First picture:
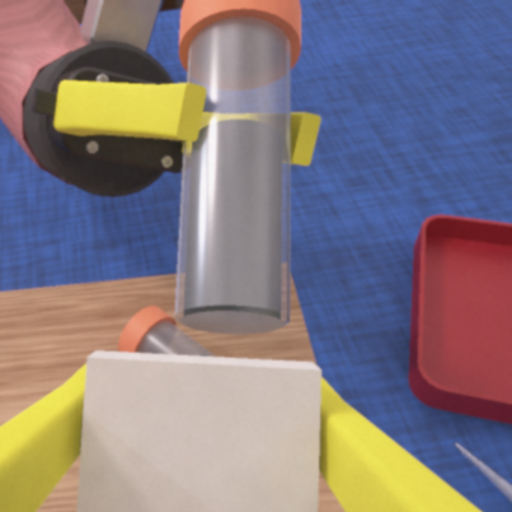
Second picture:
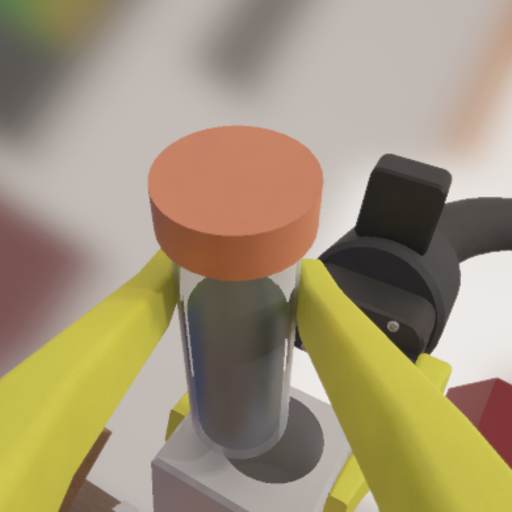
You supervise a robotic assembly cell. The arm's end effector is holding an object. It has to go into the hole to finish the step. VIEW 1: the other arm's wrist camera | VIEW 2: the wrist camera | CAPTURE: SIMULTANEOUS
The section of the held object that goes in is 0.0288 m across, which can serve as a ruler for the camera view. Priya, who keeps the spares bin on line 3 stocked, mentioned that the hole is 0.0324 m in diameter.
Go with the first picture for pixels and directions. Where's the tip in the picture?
(231, 323)
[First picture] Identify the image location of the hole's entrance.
(193, 357)
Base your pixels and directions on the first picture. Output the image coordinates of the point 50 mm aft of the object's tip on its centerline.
(236, 145)
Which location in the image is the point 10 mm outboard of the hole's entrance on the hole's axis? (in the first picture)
(195, 316)
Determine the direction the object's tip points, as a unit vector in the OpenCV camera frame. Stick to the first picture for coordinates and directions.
[-0.06, 0.97, -0.25]
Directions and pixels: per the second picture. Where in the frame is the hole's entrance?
(270, 434)
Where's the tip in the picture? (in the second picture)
(239, 413)
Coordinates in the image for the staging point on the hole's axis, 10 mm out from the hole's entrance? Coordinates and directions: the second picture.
(273, 413)
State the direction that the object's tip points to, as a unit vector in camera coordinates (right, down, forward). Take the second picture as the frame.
[0.05, 0.74, 0.67]
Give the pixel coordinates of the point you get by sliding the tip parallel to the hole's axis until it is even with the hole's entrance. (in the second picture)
(237, 432)
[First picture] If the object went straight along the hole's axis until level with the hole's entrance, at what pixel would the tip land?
(229, 360)
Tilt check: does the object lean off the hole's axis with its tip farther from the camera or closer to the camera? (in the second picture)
Farther
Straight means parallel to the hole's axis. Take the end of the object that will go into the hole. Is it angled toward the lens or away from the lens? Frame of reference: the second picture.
Away from the lens
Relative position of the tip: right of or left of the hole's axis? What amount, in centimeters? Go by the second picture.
Left, 1.02 cm
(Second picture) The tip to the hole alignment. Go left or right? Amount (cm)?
Right, 1.02 cm
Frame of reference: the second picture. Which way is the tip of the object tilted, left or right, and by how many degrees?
Right, 3 degrees
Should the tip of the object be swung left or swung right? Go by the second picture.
It should be swung left.
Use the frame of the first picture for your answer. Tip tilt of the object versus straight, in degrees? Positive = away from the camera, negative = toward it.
-8°
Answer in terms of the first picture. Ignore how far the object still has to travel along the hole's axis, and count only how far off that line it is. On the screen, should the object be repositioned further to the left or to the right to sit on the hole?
It should be repositioned further to the left.
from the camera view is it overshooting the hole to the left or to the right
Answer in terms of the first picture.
to the right
